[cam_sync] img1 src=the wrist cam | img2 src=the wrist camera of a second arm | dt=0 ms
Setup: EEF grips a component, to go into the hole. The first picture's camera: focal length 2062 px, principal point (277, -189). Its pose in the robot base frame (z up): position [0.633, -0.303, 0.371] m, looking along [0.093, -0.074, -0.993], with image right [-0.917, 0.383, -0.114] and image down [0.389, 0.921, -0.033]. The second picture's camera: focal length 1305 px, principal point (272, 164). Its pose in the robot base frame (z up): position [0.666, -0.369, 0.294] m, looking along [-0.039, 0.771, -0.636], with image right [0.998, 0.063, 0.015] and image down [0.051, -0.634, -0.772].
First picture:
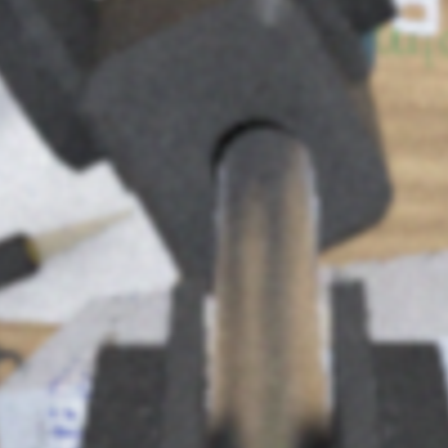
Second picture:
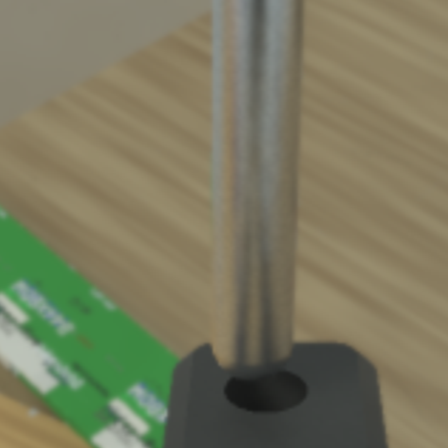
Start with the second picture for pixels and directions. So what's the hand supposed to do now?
Move the component 1.3 mm right and 0.8 mm farther from the camera. Then push it straight in.
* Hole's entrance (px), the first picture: (256, 162)
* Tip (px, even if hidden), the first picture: (266, 157)
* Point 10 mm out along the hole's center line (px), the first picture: (259, 213)
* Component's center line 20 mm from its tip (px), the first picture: (267, 267)
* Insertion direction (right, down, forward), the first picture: [-0.04, -0.23, 0.97]
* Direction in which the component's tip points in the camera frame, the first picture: [-0.01, -0.23, 0.97]
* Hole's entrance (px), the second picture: (266, 389)
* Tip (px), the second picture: (251, 374)
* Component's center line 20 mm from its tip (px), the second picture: (255, 169)
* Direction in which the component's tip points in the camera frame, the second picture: [-0.02, 0.92, 0.39]
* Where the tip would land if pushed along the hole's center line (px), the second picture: (251, 394)
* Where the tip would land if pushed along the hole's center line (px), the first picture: (265, 147)

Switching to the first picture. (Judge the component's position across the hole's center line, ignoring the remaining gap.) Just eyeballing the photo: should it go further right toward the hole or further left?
It should go further left.

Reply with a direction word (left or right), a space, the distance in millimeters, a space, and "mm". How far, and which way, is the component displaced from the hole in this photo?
right 0.9 mm

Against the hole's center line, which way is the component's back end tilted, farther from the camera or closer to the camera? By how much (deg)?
0°
